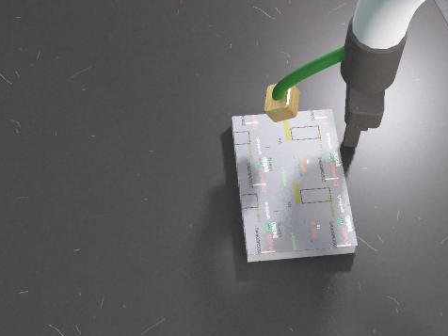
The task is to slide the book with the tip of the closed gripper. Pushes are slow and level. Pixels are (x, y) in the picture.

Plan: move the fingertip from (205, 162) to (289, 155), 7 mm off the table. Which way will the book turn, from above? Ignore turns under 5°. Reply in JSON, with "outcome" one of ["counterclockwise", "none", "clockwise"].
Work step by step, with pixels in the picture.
In the picture, it goes mostly right.
The center of mass is at (291, 182).
The push's line passes above the center of mass.
Pushing right, above the center of mass, turns it clockwise.
Answer: {"outcome": "clockwise"}
